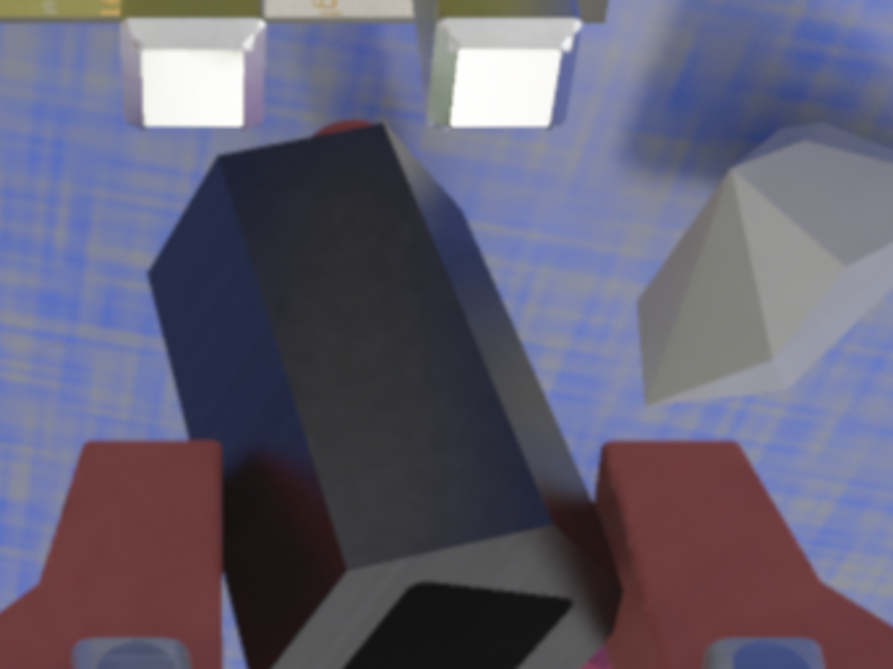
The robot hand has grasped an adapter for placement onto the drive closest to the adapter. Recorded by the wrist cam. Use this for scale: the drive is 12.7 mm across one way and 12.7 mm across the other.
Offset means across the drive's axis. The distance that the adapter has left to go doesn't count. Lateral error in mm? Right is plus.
9 mm
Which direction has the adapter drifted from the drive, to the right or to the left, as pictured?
It has drifted to the right.
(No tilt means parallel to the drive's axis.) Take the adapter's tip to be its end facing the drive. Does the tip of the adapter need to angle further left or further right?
Further right
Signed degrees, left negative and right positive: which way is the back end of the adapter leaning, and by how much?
+12.0°
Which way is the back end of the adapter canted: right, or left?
It's canted right.
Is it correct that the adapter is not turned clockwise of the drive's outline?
No
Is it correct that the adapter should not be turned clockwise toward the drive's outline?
Yes
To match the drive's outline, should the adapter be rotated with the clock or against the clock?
against
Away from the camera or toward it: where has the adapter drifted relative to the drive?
Away from it
